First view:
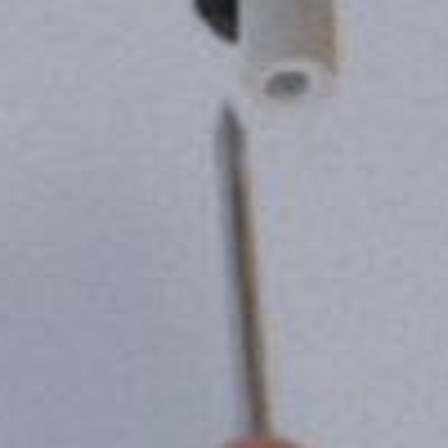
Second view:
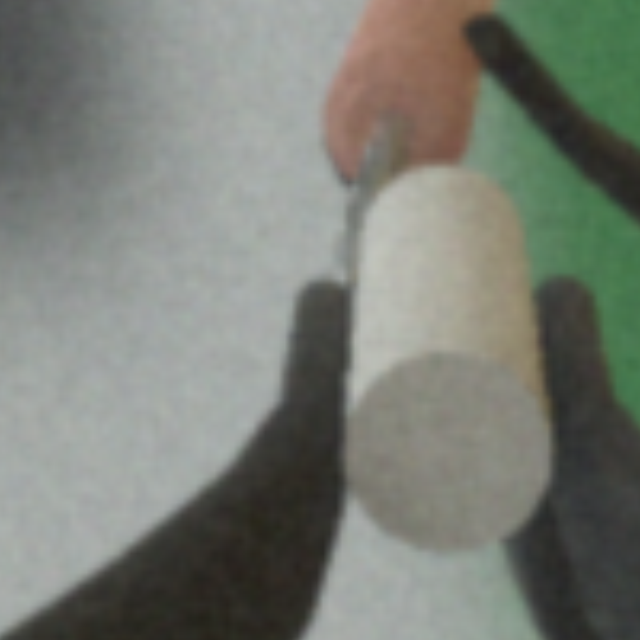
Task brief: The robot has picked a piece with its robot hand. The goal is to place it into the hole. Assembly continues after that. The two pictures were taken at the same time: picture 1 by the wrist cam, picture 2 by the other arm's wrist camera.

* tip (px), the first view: (226, 97)
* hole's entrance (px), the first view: (290, 87)
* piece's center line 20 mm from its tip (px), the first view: (240, 269)
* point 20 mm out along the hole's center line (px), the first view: (298, 264)
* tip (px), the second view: (347, 287)
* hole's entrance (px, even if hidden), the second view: (442, 242)
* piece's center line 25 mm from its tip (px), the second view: (380, 175)
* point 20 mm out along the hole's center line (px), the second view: (440, 155)
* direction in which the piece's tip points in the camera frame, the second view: [-0.08, 0.09, -0.99]
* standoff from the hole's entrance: 0.2 mm
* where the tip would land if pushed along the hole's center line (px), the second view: (347, 288)
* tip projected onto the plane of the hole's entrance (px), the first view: (226, 95)

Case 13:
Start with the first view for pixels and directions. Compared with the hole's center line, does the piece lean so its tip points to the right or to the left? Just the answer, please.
left

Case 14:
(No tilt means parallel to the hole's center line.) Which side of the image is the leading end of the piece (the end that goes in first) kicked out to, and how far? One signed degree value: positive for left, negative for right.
2.8°

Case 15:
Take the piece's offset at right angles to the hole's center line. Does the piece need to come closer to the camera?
Yes.

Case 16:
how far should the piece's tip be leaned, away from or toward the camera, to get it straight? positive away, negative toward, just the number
-2.1°
